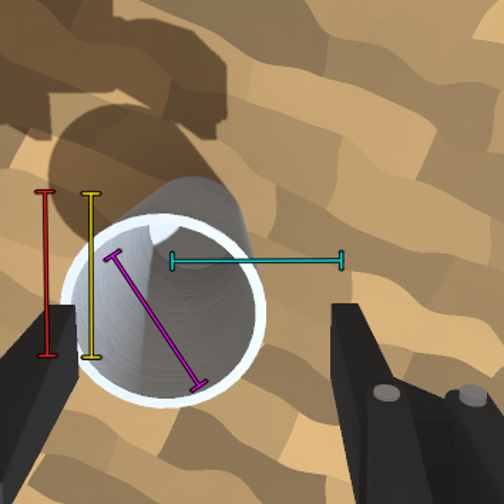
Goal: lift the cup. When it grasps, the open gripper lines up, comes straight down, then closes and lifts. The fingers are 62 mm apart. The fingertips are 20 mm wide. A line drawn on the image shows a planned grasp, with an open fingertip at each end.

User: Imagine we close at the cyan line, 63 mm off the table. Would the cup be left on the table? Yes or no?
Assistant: No
